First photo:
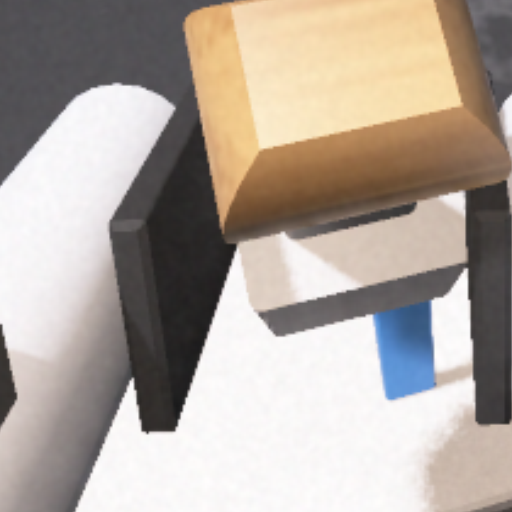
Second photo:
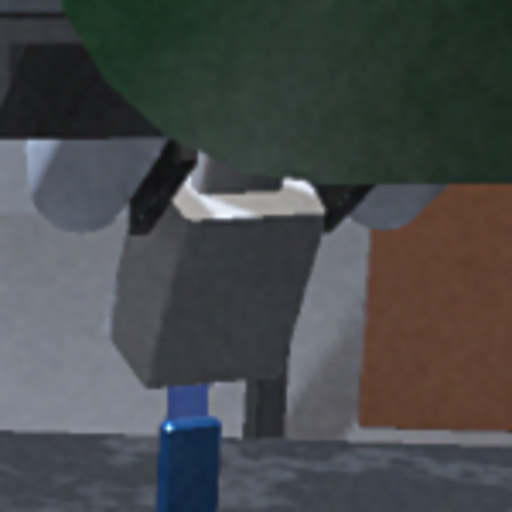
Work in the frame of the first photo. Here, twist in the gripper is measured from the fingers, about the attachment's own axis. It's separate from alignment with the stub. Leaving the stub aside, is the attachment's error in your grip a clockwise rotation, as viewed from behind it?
No
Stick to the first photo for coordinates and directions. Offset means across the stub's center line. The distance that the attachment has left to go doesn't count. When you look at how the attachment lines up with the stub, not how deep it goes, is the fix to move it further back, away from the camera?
Yes
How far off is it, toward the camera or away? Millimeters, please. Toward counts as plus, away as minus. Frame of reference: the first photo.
+12.3 mm
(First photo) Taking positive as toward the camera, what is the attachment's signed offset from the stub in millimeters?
+12.3 mm
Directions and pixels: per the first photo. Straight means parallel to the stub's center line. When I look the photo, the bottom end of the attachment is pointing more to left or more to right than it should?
left
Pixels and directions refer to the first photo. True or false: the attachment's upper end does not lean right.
false
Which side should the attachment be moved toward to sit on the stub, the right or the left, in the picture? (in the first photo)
right
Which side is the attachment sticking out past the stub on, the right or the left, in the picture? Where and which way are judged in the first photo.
left
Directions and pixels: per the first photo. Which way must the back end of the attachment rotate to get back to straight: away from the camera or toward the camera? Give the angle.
Away from the camera, 21°
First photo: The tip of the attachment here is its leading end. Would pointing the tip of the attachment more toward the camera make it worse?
No
